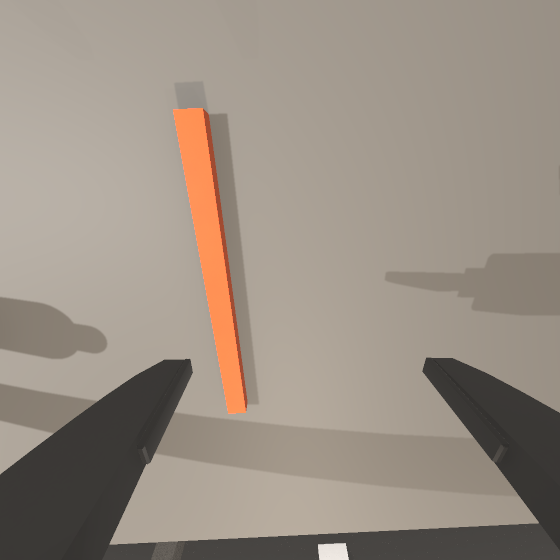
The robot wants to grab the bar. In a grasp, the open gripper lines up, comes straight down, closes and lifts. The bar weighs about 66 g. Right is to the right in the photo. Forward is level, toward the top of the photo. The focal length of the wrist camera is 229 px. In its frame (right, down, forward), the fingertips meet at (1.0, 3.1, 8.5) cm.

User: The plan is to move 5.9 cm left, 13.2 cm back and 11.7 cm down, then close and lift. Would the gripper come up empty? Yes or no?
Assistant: No

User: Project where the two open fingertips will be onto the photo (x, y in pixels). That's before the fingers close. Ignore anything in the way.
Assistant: (193, 384) and (274, 383)
